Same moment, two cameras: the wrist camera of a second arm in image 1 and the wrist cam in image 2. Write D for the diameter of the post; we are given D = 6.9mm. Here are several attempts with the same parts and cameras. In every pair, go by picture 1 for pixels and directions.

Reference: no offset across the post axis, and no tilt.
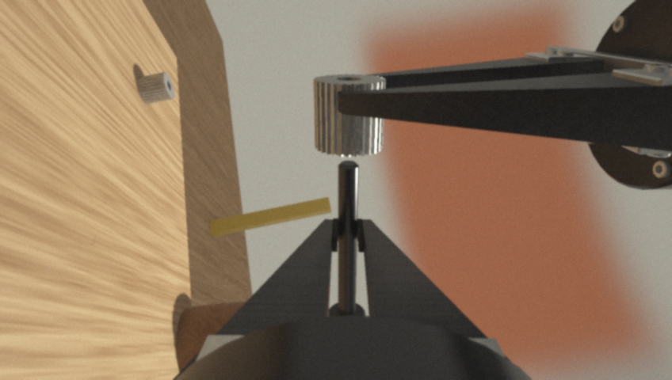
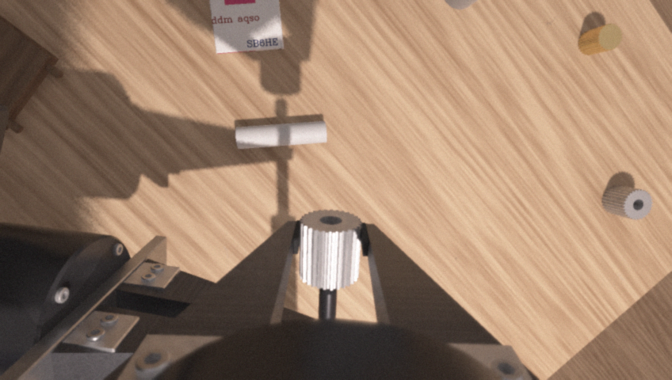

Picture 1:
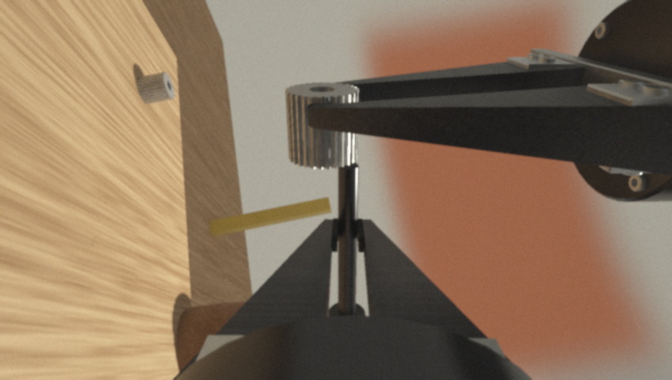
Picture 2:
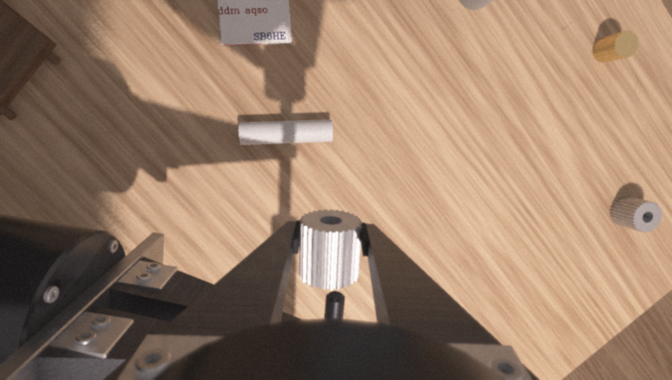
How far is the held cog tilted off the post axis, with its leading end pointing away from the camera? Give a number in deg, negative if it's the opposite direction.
+2
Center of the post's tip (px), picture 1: x=348, y=162

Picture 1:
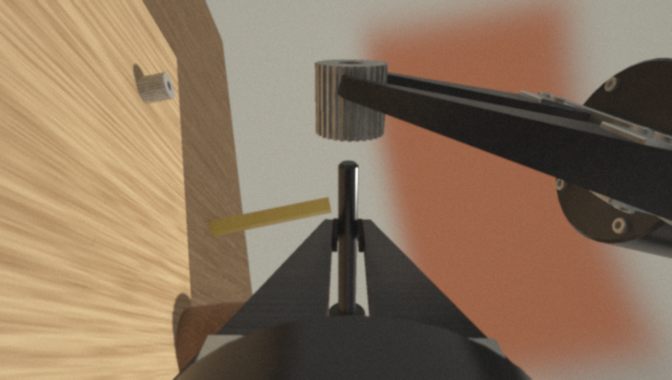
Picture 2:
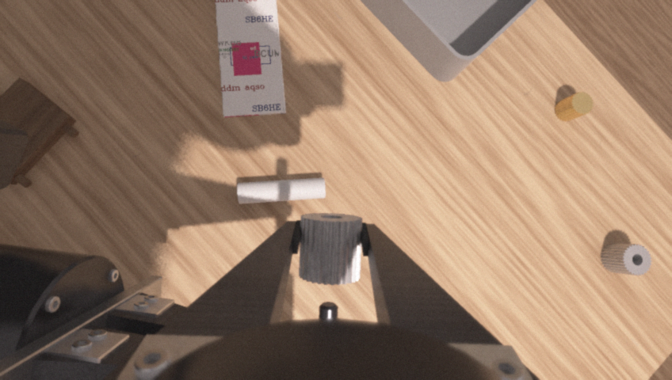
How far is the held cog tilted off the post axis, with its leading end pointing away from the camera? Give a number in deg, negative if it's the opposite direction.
0
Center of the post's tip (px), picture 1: x=348, y=162

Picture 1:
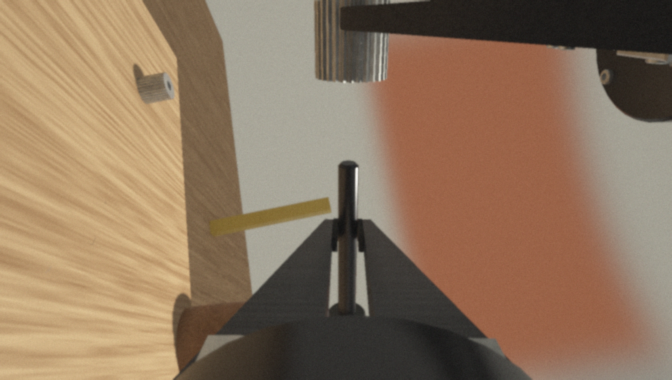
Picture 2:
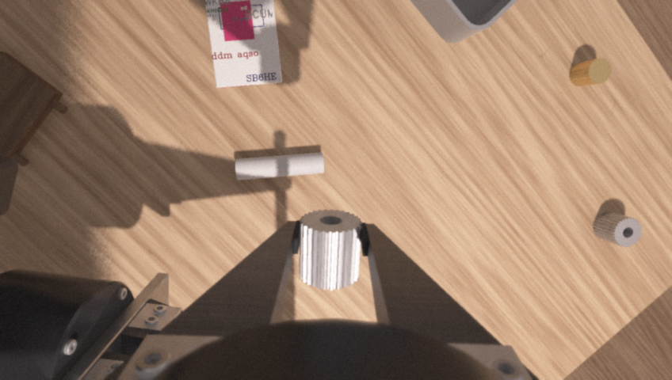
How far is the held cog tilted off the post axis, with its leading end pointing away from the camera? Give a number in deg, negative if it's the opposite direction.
0
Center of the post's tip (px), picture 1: x=348, y=162
